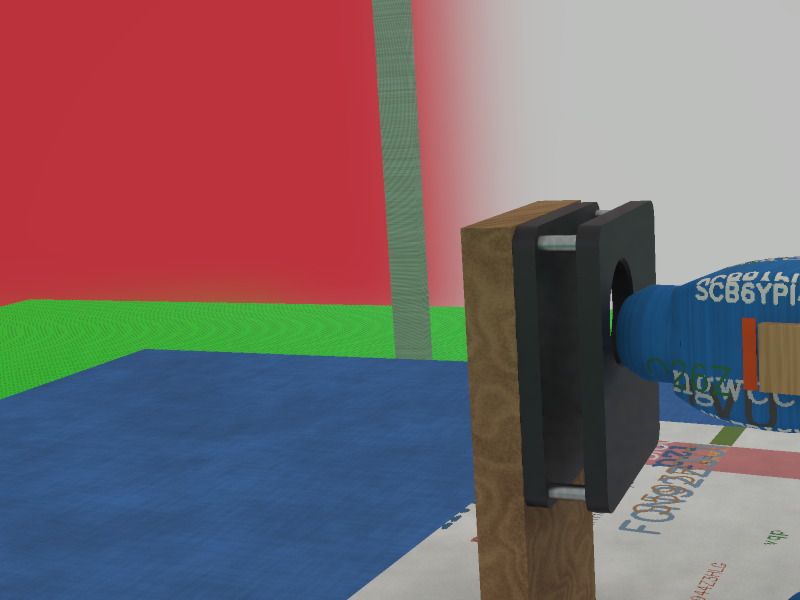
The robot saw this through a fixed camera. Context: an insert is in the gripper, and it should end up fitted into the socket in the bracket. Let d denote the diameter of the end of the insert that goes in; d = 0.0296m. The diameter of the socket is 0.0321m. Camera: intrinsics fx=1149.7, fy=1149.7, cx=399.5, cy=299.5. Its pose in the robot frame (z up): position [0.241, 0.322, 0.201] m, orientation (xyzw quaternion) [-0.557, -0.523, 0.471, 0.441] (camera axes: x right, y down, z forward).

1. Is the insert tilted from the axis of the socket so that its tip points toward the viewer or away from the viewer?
Away

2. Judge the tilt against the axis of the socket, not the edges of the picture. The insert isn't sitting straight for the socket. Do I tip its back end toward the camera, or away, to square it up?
Away

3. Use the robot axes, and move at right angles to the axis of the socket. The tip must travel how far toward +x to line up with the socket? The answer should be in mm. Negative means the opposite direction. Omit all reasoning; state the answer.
-1.1

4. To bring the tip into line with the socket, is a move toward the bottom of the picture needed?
No

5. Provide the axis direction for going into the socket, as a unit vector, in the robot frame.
[-0.40, -0.92, 0.00]

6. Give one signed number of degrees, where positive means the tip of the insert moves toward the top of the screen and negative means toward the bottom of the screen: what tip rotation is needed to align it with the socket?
-2

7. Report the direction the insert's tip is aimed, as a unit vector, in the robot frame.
[-0.62, -0.79, -0.01]
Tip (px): (633, 331)
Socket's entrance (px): (622, 312)
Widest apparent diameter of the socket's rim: 103 px
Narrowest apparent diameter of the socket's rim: 23 px
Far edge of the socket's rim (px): (633, 313)
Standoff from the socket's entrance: 3.4 mm
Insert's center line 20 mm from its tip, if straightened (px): (699, 332)
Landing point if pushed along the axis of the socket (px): (622, 331)
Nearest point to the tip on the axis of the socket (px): (633, 312)
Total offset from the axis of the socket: 5.8 mm
